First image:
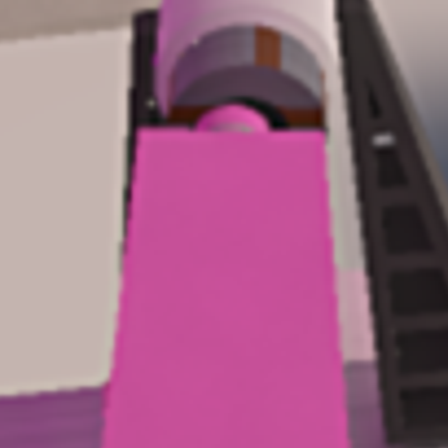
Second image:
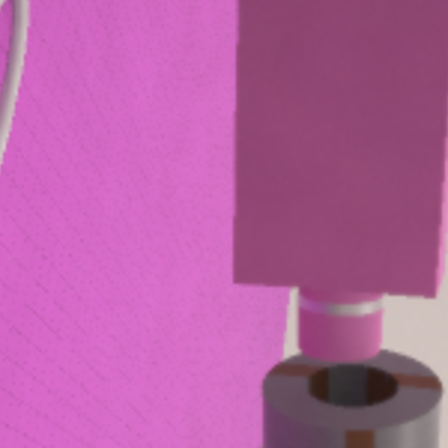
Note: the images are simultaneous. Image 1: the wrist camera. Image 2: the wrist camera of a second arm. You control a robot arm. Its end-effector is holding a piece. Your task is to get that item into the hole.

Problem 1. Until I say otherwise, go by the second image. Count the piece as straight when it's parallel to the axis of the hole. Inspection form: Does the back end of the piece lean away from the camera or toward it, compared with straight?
The back end leans 8° away from the camera.

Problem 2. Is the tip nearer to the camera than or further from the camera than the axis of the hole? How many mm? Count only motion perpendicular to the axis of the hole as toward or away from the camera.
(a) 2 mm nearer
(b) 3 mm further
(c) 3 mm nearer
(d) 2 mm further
d

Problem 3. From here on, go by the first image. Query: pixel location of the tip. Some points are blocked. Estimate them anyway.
(232, 138)

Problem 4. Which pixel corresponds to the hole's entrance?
(247, 131)

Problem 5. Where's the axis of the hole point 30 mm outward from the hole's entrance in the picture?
(247, 326)

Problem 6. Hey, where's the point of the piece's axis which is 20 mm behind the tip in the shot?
(229, 241)

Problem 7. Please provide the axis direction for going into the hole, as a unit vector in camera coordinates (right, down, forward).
[-0.02, -0.79, 0.61]

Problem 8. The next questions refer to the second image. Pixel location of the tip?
(339, 348)

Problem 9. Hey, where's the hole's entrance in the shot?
(352, 385)

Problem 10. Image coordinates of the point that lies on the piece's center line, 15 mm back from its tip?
(345, 188)

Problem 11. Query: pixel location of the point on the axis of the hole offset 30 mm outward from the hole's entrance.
(362, 62)

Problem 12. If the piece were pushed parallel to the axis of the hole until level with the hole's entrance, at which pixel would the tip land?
(338, 377)

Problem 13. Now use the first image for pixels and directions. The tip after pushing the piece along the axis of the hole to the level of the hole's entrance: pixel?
(232, 121)

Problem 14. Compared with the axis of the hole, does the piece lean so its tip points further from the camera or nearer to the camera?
further

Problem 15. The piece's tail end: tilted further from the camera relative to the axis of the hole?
no
